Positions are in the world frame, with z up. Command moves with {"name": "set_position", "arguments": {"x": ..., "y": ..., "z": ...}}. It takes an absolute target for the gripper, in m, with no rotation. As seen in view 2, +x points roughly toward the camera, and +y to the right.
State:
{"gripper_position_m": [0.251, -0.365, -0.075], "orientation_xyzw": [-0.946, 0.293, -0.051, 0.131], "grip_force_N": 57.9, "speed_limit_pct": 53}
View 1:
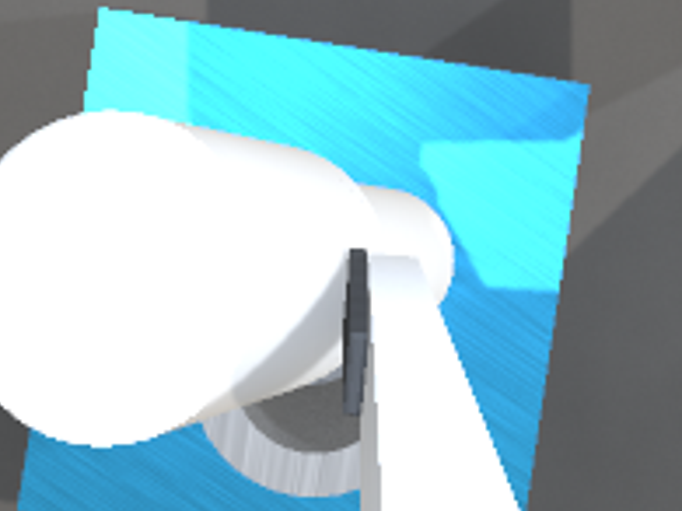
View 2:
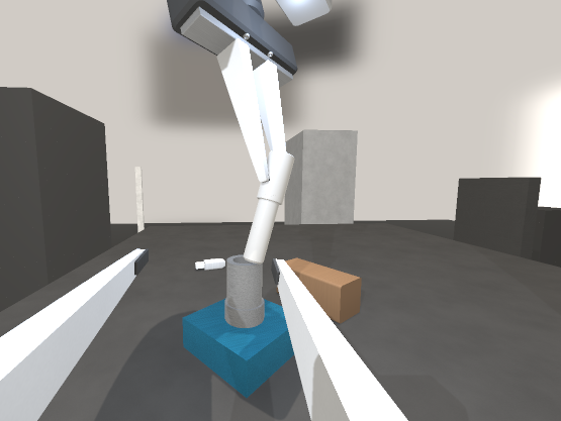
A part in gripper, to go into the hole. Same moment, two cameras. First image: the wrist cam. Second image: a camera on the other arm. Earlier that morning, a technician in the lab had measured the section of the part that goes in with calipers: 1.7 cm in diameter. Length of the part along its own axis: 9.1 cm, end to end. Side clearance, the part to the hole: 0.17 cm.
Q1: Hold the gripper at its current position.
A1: {"name": "set_position", "arguments": {"x": 0.251, "y": -0.365, "z": -0.075}}
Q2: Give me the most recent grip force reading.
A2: 57.9 N
